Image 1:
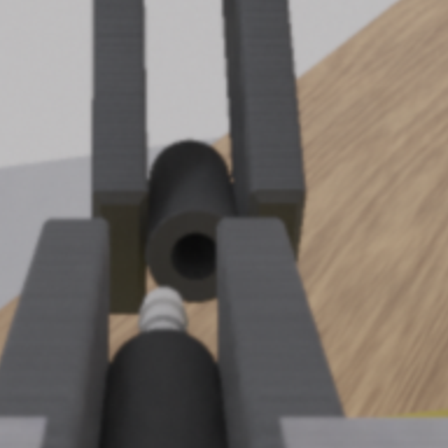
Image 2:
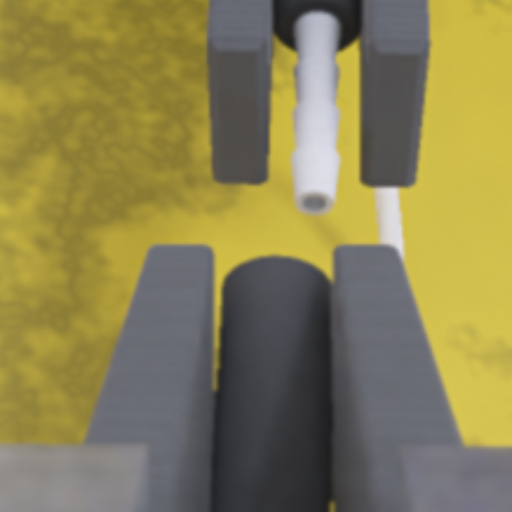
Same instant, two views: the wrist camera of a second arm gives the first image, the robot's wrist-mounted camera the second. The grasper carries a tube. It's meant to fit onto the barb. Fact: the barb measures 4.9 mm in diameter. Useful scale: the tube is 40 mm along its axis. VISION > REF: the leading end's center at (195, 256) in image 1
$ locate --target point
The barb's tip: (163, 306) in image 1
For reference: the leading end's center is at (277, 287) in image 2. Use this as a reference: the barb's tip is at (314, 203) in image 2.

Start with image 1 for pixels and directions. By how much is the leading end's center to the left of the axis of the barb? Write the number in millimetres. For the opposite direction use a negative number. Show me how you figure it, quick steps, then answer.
Leading end at (195, 256), barb at (163, 306)
Gap along the axis ≈ 12.0 mm
Pushed straight on, it lands at (197, 285)
Its miss has a component of 34.5 px right
Scale that way ≈ 10.12 px/mm
Offset = 34.5 / 10.12 = 3.4 mm
So: -3.4
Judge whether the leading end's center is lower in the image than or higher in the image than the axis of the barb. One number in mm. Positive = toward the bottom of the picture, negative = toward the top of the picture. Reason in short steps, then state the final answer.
Leading end at (195, 256), barb at (163, 306)
Gap along the axis ≈ 12.0 mm
Pushed straight on, it lands at (197, 285)
Its miss has a component of 21.4 px toward the top of the picture
Scale that way ≈ 9.8 px/mm
Offset = 21.4 / 9.8 = 2.2 mm
So: -2.2
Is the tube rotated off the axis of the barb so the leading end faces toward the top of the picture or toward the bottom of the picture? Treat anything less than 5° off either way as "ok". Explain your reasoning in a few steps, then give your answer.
Leading end at (195, 256)
30 mm back along its center line: (190, 195)
If it were straight, that would be at (191, 199)
The difference has a component of 3.9 px toward the top of the picture
At about 7.96 px/mm, that's 3.9 / 7.96 = 0.5 mm
Its back end leans asin(0.5 / 30) = 1° that way, so its leading end points toward the bottom of the picture
So: ok
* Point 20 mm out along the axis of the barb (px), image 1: (163, 258)
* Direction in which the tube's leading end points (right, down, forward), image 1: [0.00, 0.21, -0.98]
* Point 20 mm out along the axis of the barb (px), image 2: (312, 372)
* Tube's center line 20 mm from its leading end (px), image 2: (271, 472)
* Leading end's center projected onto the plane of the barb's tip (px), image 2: (280, 188)
